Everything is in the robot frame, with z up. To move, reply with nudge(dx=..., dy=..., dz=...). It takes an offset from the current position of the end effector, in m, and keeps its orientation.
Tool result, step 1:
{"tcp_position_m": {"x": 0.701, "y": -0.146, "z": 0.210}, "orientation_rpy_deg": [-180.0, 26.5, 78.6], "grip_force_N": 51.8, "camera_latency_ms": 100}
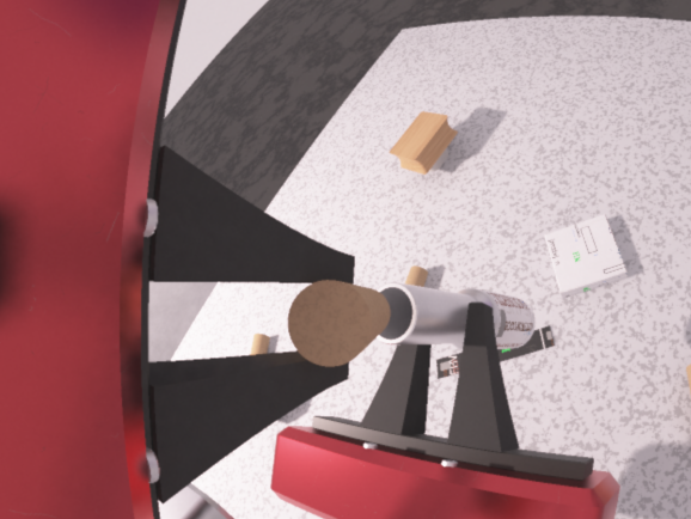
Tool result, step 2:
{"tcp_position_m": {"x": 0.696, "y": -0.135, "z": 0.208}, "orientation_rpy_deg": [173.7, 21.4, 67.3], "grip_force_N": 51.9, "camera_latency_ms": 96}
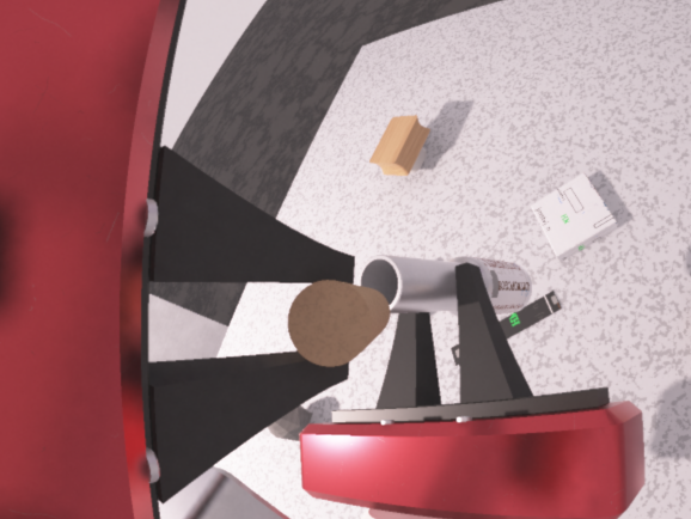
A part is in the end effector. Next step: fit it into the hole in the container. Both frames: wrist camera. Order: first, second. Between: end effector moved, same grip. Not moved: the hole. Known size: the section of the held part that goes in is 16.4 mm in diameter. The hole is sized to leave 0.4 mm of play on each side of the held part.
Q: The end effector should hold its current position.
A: nudge(dx=0.000, dy=0.000, dz=0.000)
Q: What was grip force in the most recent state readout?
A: 51.9 N
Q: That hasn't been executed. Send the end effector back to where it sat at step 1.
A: nudge(dx=0.005, dy=-0.011, dz=0.002)
